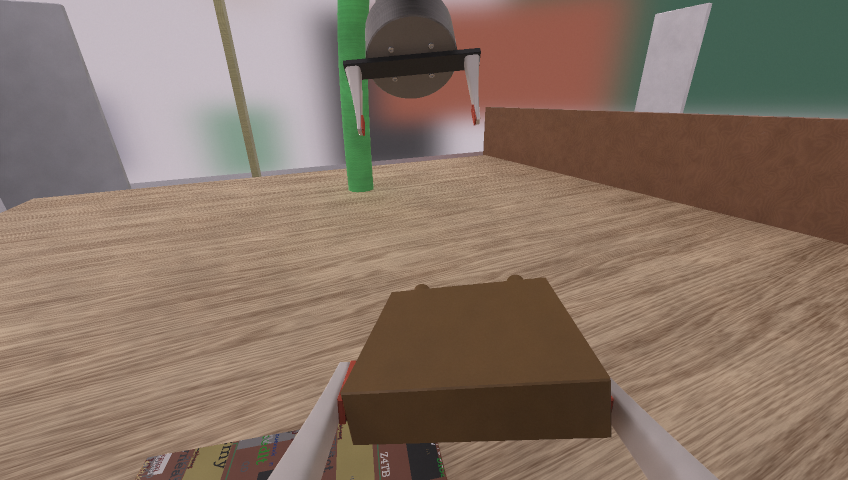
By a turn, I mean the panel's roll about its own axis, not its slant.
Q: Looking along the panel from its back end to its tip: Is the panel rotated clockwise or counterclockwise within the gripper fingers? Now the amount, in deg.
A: counterclockwise, 9°

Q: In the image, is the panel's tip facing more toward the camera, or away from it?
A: away
